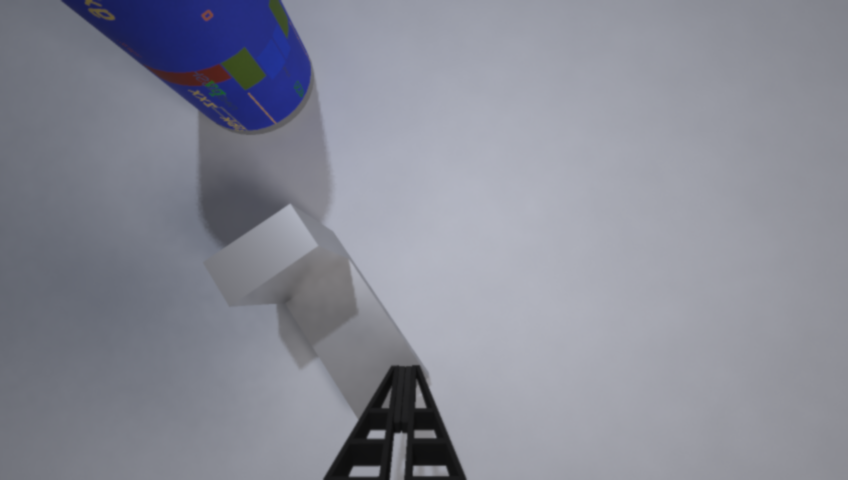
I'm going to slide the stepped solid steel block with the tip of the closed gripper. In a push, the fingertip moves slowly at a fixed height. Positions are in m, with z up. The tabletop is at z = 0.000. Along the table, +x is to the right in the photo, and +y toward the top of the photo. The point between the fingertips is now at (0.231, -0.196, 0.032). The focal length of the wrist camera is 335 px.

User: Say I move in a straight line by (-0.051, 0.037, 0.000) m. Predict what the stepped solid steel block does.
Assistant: It slides along with almost no turn.
